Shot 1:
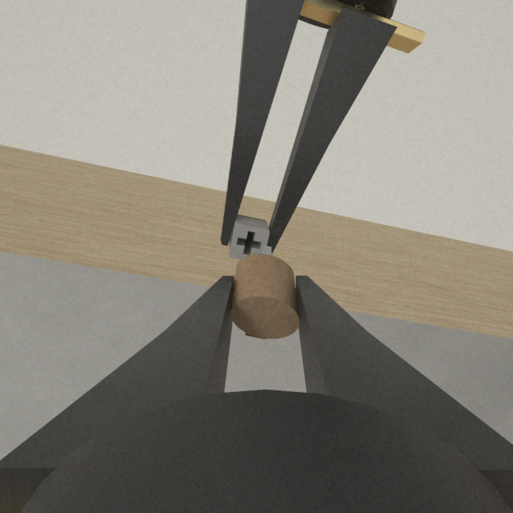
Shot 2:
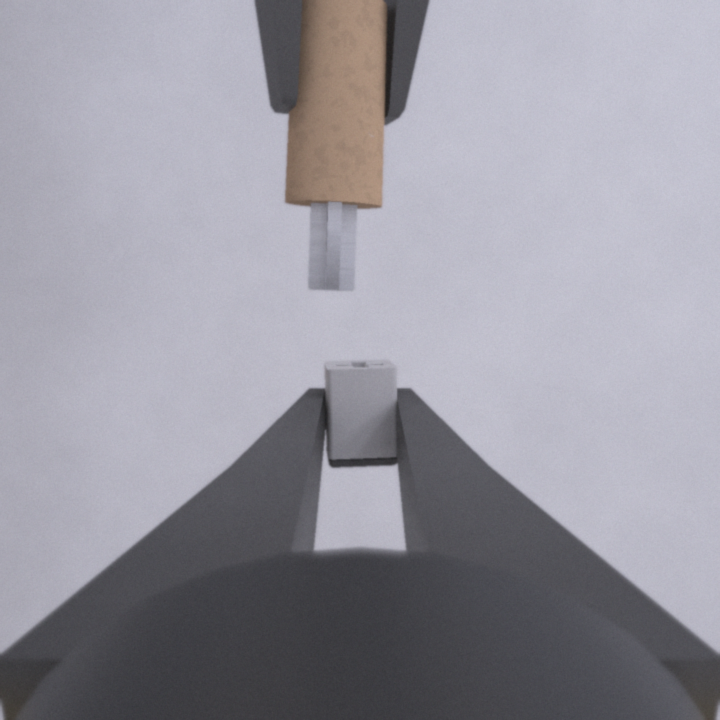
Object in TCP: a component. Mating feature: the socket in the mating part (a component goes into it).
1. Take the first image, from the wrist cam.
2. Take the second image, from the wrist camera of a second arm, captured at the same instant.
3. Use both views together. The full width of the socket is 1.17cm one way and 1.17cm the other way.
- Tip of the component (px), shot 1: (264, 257)
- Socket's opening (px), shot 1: (249, 243)
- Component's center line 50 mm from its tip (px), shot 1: (265, 296)
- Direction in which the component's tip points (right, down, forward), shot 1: [0.01, -0.28, 0.96]
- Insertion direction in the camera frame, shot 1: [-0.04, -0.26, 0.96]
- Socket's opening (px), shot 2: (359, 364)
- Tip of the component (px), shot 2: (330, 290)
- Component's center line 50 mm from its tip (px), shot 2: (337, 86)
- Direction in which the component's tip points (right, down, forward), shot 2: [-0.04, 1.00, 0.09]
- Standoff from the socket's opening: 18.9 mm
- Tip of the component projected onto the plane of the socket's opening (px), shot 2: (332, 364)
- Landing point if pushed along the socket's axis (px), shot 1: (262, 247)

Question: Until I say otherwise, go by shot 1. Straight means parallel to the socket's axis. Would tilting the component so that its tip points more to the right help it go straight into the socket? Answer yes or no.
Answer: no

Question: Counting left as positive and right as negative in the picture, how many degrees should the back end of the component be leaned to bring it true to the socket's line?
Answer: -3°

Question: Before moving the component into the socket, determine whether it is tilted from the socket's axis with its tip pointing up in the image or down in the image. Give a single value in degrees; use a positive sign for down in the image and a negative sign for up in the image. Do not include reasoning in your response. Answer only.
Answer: -1

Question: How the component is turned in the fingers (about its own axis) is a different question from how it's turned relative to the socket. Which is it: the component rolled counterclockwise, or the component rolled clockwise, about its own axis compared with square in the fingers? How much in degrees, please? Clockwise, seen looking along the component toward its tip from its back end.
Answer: Clockwise, 13 degrees

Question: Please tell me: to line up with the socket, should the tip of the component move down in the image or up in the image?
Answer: Up

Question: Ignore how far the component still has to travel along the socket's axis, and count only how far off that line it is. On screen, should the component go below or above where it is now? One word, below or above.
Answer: above
